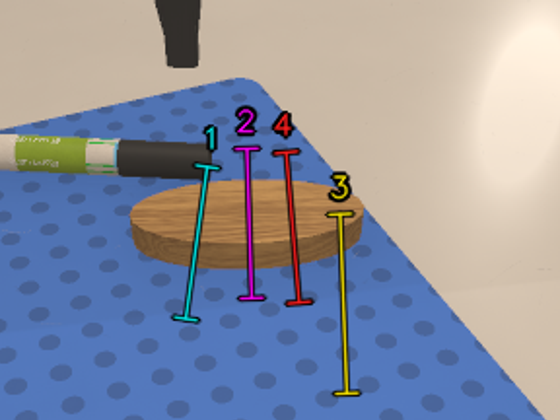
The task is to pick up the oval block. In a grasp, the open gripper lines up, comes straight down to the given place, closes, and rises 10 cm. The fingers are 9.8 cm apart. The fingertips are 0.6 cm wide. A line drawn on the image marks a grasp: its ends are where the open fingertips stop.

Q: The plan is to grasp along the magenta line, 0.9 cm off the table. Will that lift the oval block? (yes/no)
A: yes
